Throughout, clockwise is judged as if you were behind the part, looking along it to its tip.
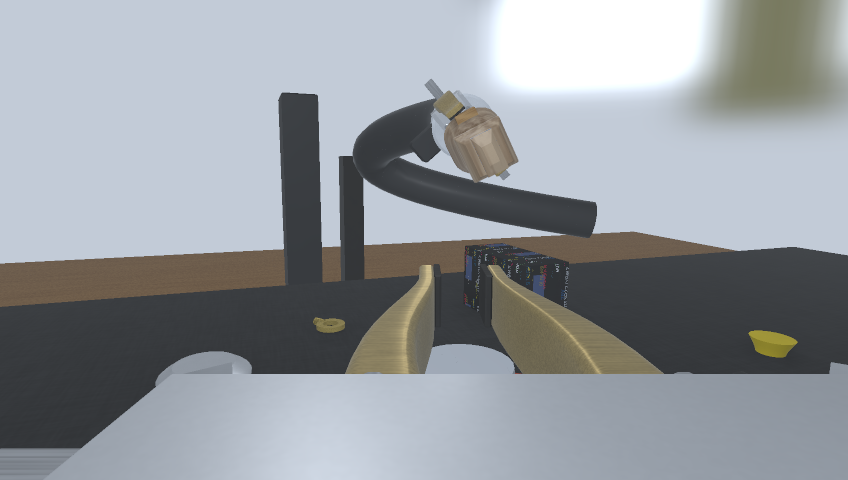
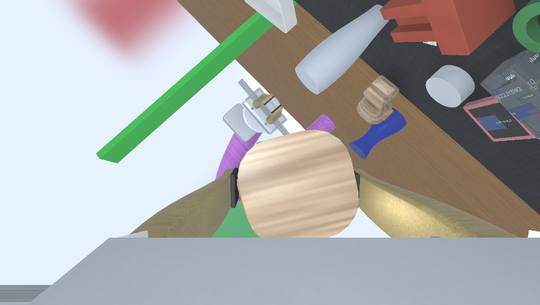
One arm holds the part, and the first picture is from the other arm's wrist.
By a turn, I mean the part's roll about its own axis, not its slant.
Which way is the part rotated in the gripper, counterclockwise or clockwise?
Counterclockwise
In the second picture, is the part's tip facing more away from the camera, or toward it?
Away
